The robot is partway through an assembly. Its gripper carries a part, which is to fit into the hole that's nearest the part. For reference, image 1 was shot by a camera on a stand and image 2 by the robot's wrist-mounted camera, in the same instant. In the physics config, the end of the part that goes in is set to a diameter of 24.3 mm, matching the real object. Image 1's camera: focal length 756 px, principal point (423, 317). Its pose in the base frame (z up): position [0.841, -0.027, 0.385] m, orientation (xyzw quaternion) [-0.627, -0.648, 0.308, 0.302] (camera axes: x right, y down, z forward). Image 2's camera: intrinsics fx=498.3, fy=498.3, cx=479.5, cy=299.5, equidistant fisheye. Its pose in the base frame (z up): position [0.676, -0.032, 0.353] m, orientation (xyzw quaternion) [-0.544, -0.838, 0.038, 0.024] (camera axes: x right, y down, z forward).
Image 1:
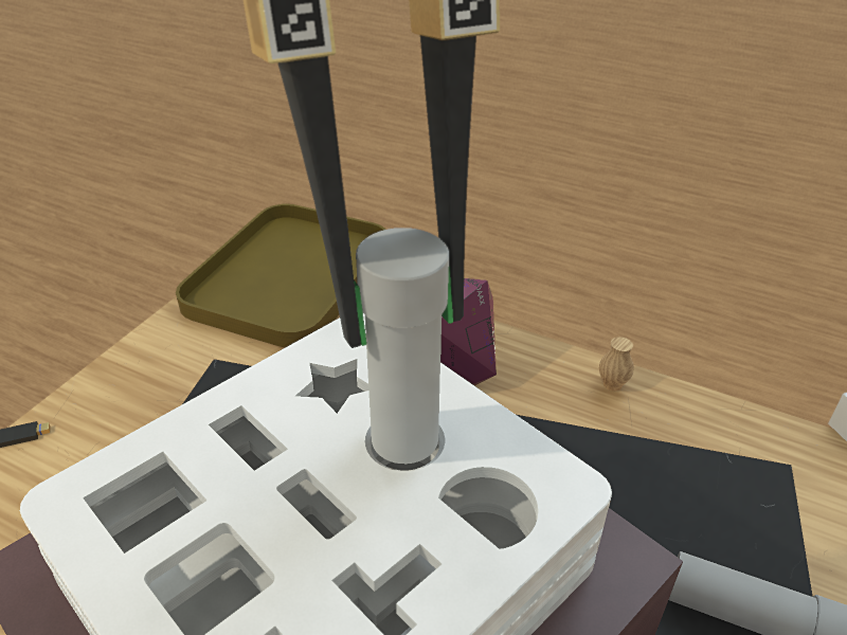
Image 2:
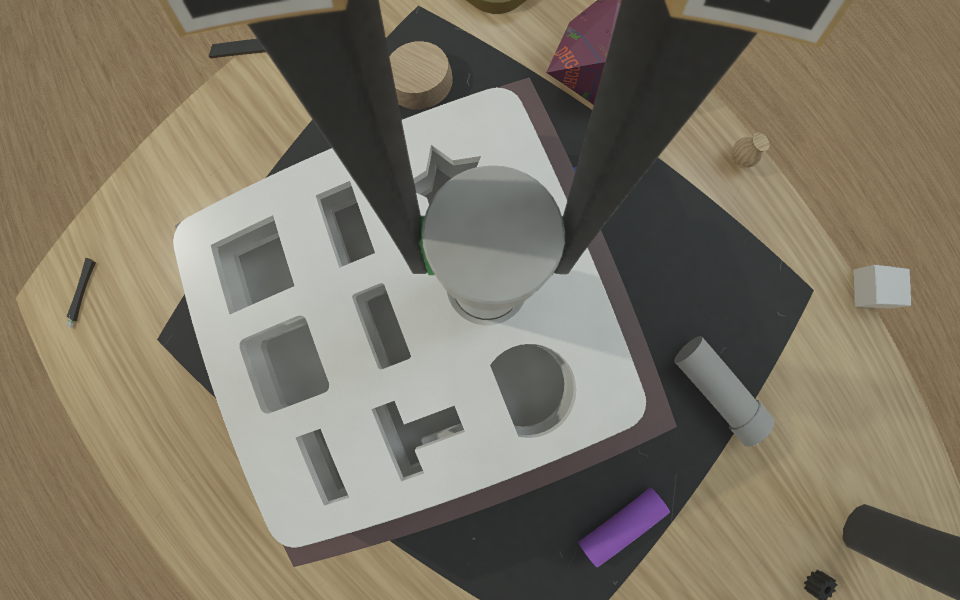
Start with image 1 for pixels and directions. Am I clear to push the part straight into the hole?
Yes. It's lined up and straight, so push it straight in.
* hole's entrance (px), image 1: (405, 439)
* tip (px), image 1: (405, 437)
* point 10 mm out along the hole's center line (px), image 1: (404, 420)
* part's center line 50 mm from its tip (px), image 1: (403, 332)
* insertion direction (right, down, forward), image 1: [-0.01, 0.78, 0.63]
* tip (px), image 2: (487, 284)
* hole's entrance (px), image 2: (487, 284)
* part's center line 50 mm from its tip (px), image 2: (490, 259)
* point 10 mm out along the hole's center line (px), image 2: (487, 280)
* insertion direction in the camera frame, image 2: [0.00, 0.09, 1.00]
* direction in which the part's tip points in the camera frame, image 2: [0.00, 0.09, 1.00]
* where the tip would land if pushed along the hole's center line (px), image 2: (487, 284)
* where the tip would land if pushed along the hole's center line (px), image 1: (405, 439)
